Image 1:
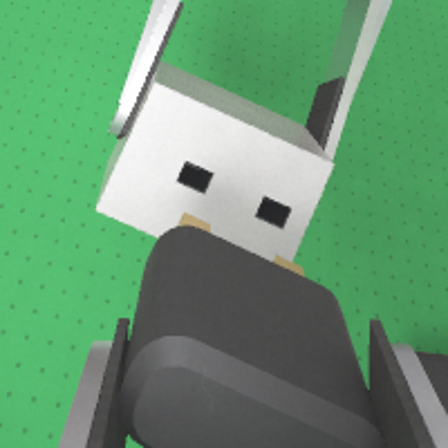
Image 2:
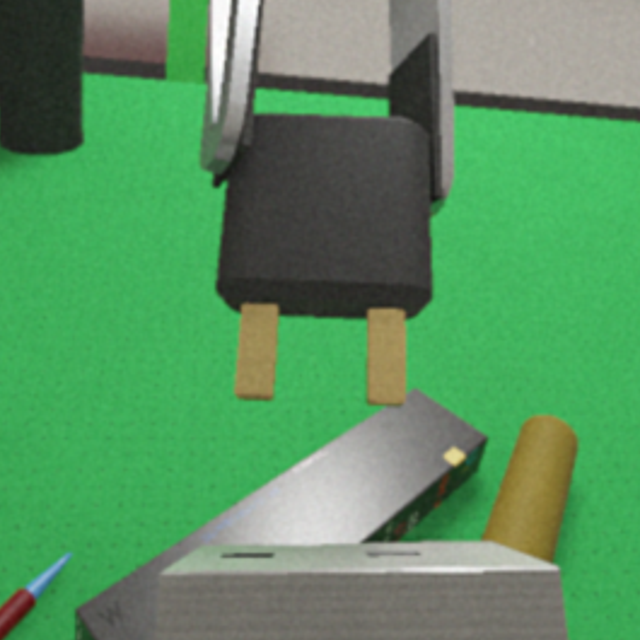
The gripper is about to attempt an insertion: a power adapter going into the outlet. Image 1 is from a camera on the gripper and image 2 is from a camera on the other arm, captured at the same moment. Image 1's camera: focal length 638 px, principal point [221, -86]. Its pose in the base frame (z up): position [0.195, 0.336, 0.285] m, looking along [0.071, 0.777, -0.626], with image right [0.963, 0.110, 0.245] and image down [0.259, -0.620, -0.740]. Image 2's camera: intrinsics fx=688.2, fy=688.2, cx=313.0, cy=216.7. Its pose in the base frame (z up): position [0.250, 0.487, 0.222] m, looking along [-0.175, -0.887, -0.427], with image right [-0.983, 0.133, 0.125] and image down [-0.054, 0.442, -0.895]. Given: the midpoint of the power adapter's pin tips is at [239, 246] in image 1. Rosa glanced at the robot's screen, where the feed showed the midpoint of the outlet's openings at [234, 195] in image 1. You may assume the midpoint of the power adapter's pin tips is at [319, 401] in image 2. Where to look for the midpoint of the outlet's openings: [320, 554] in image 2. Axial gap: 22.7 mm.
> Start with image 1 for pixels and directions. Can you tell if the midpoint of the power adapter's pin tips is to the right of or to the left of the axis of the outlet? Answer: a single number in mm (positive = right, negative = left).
-2.1
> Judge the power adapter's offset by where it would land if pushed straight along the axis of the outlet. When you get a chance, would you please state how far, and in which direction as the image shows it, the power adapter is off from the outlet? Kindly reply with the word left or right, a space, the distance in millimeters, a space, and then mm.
left 2.1 mm
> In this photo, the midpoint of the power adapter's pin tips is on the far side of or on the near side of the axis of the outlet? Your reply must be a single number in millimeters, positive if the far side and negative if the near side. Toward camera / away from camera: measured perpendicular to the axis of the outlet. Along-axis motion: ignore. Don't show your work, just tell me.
2.0
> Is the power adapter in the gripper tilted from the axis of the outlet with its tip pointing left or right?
Right
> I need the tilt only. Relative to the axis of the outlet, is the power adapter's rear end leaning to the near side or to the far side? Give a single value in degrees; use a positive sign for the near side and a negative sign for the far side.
-1
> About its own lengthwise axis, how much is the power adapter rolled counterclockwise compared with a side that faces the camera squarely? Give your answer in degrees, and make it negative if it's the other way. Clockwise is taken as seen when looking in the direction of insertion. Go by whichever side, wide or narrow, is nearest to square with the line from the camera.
-29
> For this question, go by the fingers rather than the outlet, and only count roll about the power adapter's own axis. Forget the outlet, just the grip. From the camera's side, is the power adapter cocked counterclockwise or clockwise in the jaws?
clockwise
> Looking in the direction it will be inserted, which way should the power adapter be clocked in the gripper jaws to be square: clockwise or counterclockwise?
Counterclockwise
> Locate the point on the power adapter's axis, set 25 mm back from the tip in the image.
[244, 317]
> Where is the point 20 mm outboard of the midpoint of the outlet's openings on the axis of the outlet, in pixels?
[244, 229]
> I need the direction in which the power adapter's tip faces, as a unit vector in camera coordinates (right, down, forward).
[-0.01, 0.01, 1.00]
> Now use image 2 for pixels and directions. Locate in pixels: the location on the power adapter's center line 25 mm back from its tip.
[324, 261]
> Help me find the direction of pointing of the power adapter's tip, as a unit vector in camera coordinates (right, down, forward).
[-0.04, 0.91, -0.42]
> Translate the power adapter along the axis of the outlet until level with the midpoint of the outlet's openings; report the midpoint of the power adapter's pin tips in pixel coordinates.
[321, 552]
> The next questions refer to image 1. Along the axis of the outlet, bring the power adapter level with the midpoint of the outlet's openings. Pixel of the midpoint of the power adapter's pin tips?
[228, 205]
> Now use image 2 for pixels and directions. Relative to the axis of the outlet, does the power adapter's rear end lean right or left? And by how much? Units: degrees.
Right, 3 degrees
